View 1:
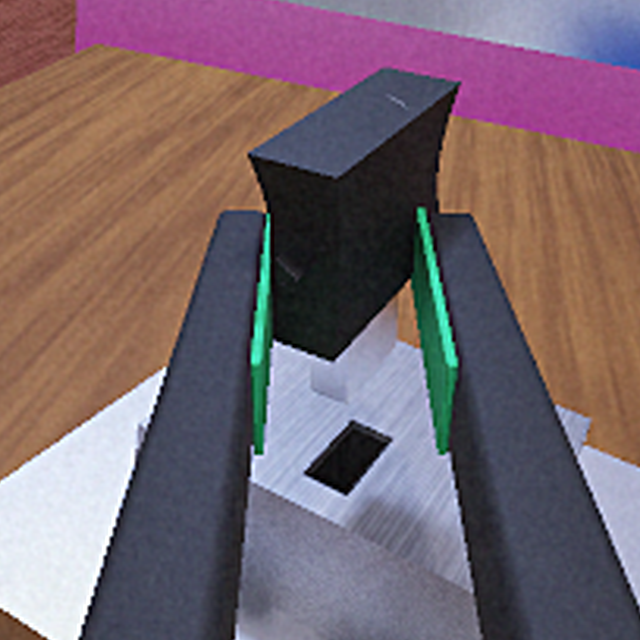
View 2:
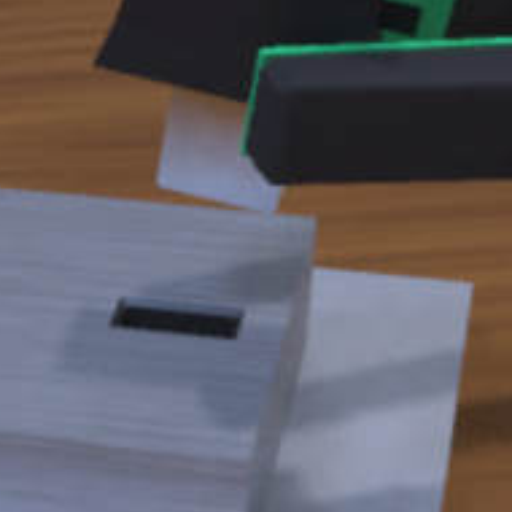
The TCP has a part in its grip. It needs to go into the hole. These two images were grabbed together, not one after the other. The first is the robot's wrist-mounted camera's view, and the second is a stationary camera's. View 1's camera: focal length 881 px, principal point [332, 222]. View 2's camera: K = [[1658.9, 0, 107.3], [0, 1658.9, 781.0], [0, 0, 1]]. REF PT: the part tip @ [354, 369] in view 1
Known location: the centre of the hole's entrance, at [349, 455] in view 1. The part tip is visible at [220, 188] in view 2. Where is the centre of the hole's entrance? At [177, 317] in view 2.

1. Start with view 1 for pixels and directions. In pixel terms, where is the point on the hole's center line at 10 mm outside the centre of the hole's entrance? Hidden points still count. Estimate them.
[359, 407]

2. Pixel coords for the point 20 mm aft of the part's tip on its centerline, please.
[358, 260]

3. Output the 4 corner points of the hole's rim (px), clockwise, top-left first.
[354, 423], [387, 439], [344, 491], [308, 473]

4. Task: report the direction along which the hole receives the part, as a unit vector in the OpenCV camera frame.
[-0.16, 0.90, 0.40]

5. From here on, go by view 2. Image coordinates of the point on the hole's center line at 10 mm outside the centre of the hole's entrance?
[178, 253]

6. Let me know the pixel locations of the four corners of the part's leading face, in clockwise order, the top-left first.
[169, 163], [279, 190], [271, 214], [159, 186]

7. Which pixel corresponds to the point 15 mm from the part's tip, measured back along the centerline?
[239, 84]

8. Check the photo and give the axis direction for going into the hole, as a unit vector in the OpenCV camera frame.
[0.01, 0.69, 0.72]

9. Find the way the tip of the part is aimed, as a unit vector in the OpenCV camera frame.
[-0.11, 0.60, 0.79]

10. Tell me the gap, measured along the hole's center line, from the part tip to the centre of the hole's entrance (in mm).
20.2

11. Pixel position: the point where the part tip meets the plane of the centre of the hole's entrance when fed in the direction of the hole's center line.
[215, 322]

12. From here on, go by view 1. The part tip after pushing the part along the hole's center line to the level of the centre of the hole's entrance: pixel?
[333, 472]

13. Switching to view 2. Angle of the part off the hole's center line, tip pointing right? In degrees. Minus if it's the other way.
-8

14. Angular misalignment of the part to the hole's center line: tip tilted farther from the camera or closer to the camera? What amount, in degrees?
6 degrees farther

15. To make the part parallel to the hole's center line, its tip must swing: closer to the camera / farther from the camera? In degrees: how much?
6 degrees closer

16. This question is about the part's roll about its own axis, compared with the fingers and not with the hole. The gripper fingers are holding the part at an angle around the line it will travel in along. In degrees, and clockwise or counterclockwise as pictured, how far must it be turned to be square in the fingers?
30 degrees, counterclockwise

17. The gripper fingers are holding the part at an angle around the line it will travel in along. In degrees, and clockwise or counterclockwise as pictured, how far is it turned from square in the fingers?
30 degrees, clockwise

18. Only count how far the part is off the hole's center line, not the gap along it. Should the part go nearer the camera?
No
